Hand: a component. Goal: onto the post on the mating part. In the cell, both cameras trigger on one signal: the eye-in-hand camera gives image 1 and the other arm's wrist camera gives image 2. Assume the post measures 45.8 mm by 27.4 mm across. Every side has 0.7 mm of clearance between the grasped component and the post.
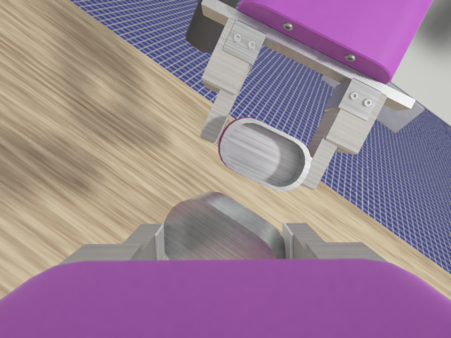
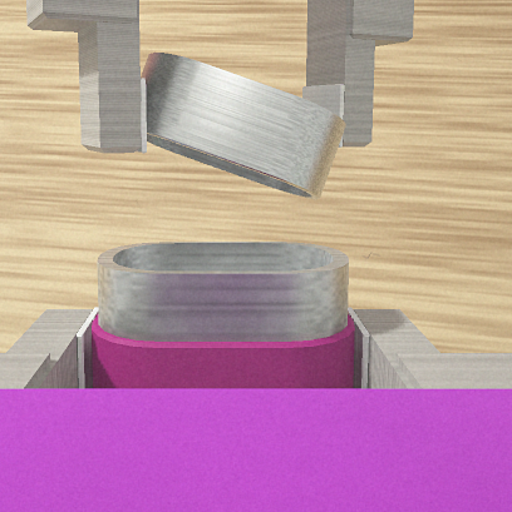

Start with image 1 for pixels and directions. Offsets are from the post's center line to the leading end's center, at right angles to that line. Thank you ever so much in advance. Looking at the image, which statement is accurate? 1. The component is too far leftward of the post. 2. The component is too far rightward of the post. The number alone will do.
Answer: 1
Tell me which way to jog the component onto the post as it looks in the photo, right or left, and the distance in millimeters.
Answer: Right, 16.8 millimeters
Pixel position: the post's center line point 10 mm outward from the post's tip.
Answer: (268, 156)
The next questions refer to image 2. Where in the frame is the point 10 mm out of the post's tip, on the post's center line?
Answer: (223, 202)
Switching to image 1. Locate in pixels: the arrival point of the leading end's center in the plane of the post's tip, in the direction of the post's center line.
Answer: (231, 228)
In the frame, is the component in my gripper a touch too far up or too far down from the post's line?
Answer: down
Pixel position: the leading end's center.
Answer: (231, 238)
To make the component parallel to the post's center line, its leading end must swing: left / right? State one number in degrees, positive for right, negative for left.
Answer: -22
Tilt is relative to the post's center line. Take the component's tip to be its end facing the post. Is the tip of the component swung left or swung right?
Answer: It's swung right.
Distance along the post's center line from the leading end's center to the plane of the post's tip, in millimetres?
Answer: 14.1 mm
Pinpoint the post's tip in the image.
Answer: (265, 155)
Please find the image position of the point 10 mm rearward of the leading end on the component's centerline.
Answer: (223, 246)
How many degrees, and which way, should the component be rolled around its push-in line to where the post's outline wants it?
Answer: 2° counterclockwise.
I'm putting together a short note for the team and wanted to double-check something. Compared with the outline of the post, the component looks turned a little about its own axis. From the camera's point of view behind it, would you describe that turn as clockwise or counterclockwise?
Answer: Clockwise
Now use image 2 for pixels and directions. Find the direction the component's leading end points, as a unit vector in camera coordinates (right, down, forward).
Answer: [-0.34, 0.94, -0.03]
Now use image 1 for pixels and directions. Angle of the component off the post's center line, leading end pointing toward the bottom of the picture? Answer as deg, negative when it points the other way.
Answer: 1
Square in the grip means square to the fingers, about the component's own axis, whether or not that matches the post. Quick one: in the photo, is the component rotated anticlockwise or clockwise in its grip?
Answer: It's rotated clockwise in its grip.
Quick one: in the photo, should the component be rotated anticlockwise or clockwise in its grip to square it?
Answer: It should be rotated anticlockwise in its grip.
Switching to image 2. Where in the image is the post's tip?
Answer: (223, 255)
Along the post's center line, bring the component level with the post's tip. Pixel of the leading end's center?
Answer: (220, 220)
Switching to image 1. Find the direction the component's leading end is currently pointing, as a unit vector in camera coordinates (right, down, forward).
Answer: [0.36, -0.09, 0.93]
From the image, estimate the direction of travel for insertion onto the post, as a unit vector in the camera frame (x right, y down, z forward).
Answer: [-0.01, -0.11, 0.99]
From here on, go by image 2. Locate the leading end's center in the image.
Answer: (220, 164)
